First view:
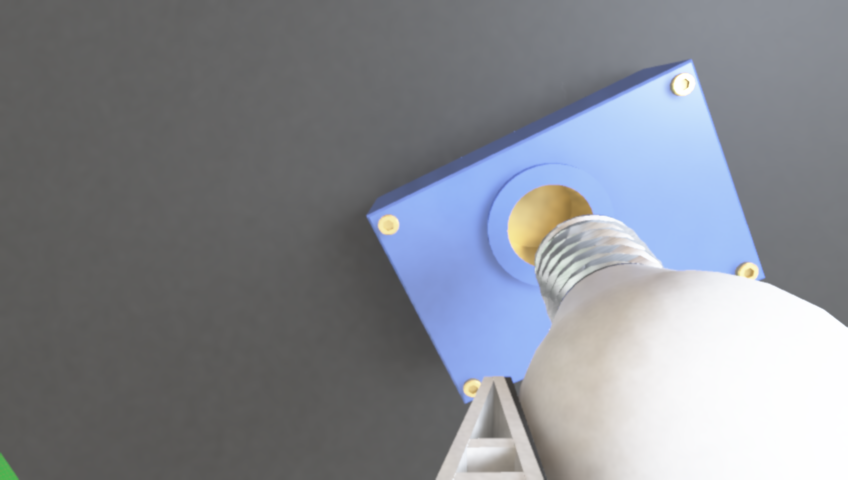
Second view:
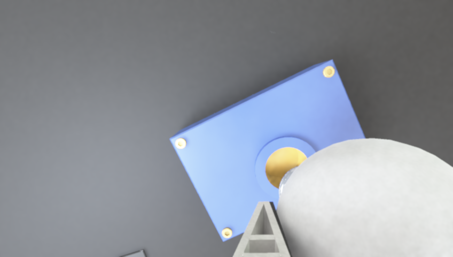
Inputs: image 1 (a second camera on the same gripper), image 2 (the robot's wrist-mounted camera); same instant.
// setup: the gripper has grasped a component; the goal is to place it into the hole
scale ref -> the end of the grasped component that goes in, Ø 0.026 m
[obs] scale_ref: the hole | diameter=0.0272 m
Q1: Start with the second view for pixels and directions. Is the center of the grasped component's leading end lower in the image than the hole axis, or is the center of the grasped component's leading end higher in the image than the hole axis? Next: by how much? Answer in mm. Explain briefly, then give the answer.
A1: Leading end at x=304, y=191, hole at x=287, y=169
Gap along the axis ≈ 36.2 mm
Pushed straight in, it lands at x=287, y=169
Its miss has a component of 0.0 px up in the image
Scale that way ≈ 1.59 px/mm
Offset = 0.0 / 1.59 = 0.0 mm
Answer: 0.0 mm

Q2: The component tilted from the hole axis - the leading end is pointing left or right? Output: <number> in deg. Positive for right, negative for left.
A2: -1

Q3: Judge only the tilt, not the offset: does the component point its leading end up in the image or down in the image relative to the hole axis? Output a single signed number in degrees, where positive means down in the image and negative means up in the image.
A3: 11
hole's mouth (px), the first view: x=551, y=227
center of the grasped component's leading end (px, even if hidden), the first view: x=585, y=260
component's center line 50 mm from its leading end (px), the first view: x=674, y=414
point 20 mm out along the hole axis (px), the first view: x=568, y=243
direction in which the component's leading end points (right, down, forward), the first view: [0.03, -0.43, 0.90]
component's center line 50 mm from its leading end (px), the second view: x=358, y=225
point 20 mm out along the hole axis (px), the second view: x=295, y=180
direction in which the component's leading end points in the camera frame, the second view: [-0.01, 0.05, 1.00]
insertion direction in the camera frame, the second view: [0.00, -0.14, 0.99]
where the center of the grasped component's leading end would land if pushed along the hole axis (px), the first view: x=550, y=227
